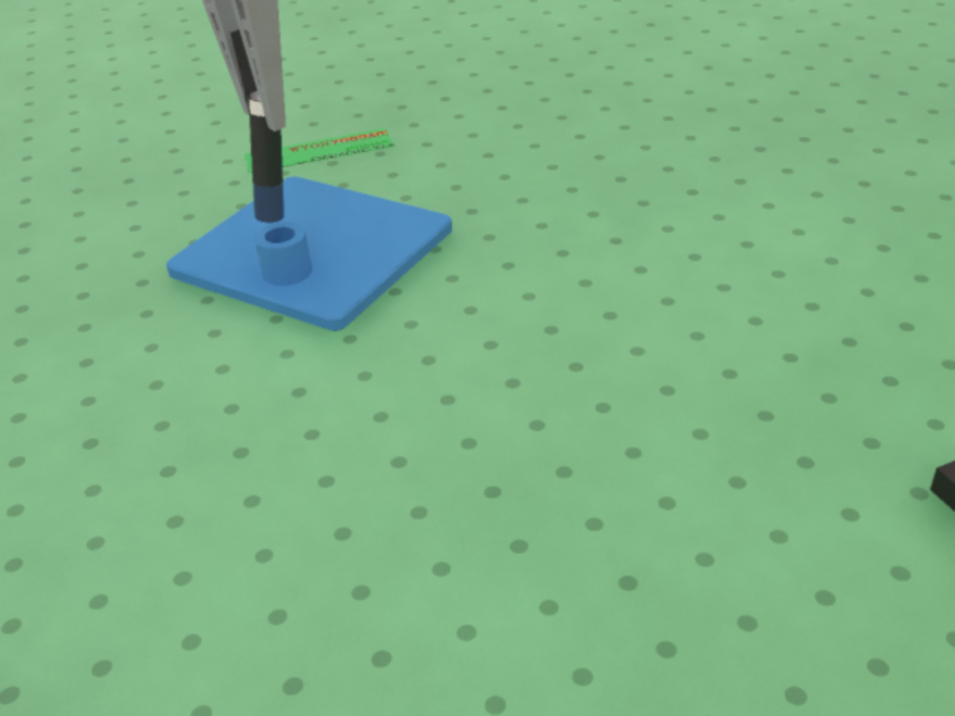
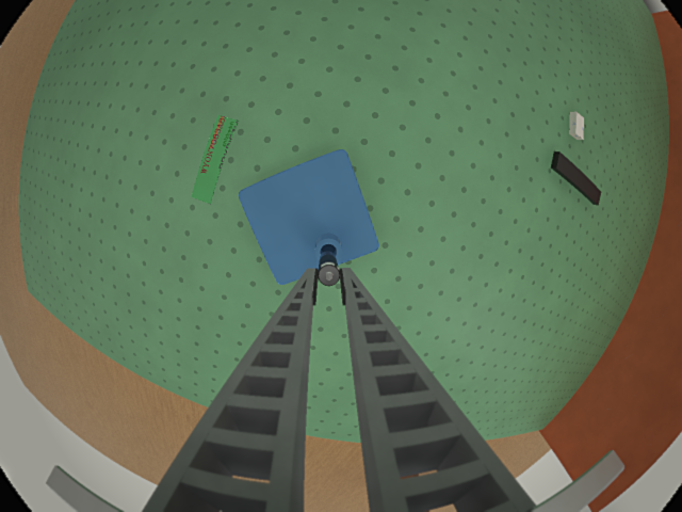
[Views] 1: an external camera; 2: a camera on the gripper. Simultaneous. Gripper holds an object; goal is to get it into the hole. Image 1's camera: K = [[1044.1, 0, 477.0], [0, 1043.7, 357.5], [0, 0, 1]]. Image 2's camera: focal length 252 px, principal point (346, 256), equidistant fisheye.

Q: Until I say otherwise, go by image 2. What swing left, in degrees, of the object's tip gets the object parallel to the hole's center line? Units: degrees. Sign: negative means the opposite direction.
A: -1

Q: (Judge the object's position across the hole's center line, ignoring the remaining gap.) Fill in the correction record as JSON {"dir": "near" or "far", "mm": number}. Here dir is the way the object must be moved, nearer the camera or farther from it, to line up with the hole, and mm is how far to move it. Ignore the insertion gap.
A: {"dir": "near", "mm": 2}

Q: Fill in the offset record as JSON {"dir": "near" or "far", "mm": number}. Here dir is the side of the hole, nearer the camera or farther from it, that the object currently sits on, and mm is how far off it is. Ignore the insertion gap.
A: {"dir": "far", "mm": 2}

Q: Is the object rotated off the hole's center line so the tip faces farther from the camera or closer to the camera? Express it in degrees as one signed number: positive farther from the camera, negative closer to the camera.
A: 9

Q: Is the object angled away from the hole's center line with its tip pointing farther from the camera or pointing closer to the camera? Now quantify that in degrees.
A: Farther, 9°
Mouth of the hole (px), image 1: (279, 235)
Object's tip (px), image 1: (269, 217)
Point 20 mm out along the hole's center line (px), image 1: (269, 185)
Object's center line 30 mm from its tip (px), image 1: (265, 136)
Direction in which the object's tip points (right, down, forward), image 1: [-0.07, 0.84, 0.54]
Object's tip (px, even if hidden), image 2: (327, 259)
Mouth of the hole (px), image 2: (328, 252)
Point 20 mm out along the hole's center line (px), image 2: (328, 262)
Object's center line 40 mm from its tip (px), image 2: (328, 273)
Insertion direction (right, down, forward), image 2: [-0.08, -0.31, 0.95]
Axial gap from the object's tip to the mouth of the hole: 8 mm
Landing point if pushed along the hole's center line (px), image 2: (327, 255)
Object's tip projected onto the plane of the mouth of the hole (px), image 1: (273, 236)
